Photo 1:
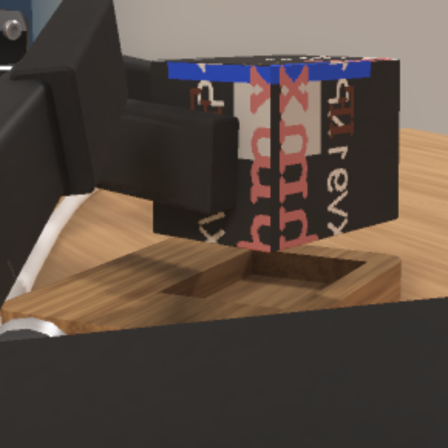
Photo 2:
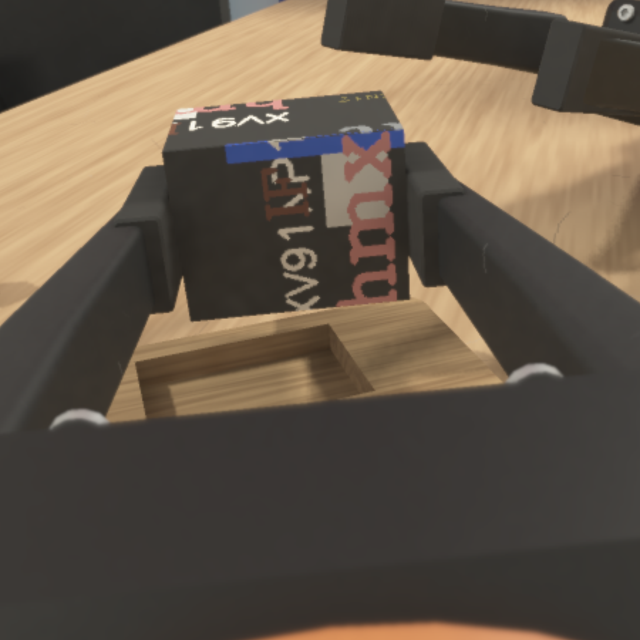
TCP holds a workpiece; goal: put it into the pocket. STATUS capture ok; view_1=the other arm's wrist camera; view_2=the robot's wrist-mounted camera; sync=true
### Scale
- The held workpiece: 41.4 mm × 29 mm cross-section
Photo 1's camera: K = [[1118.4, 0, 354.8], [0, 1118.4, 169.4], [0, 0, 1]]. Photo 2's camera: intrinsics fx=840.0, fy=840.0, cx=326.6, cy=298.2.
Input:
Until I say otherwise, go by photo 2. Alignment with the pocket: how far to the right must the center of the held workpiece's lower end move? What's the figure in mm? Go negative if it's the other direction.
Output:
-11.5

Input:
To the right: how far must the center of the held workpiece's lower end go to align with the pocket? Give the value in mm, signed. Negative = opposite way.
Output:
-11.5

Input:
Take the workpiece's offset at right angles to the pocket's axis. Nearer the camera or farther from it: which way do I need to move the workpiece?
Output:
Nearer the camera.

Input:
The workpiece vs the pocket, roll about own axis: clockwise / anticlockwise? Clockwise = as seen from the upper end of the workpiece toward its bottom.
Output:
clockwise

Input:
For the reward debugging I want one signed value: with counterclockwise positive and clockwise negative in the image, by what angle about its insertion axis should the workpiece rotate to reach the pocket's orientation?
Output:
13°

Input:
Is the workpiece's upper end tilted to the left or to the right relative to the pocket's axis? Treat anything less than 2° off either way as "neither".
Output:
neither
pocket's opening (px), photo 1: (268, 276)
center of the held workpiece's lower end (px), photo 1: (280, 226)
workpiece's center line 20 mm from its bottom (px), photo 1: (280, 126)
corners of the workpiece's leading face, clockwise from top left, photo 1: (153, 233), (288, 204), (398, 219), (270, 253)
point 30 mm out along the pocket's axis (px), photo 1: (268, 138)
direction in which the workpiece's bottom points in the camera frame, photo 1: [-0.01, 0.99, 0.14]
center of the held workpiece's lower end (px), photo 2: (297, 278)
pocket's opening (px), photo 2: (249, 375)
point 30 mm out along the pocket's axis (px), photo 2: (232, 233)
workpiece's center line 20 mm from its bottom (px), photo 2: (288, 185)
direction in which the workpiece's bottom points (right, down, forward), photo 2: [0.08, 0.89, 0.45]
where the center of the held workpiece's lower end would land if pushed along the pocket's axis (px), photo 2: (302, 341)
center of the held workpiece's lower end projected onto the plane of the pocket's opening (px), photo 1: (280, 296)
